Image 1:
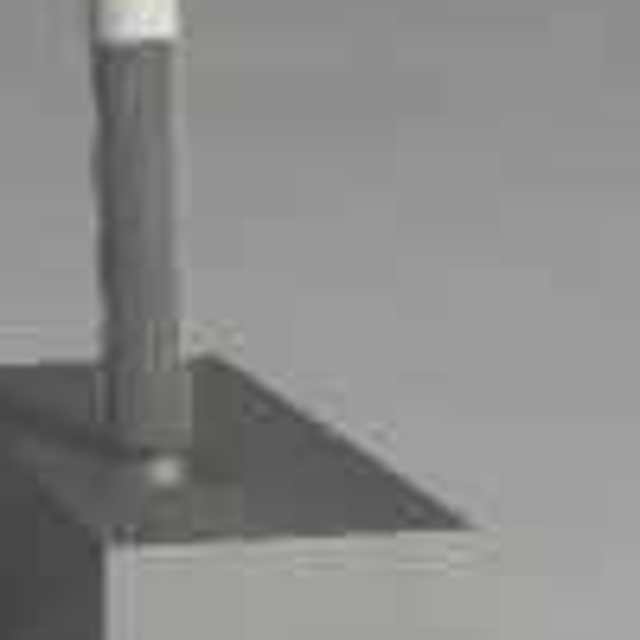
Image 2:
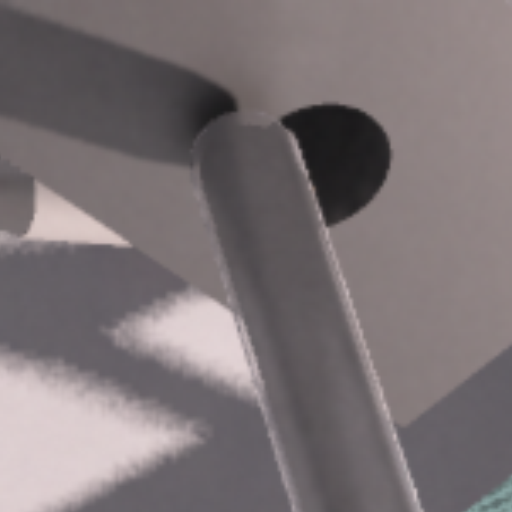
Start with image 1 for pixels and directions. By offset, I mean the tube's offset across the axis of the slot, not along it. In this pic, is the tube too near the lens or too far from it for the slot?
Too far
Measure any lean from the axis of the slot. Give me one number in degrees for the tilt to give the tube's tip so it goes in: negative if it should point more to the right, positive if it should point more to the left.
+2°
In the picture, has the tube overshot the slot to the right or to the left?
It has overshot to the left.
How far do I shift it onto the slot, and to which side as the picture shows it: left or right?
3.5 mm to the right
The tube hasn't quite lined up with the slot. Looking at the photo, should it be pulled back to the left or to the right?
It should be pulled back to the right.
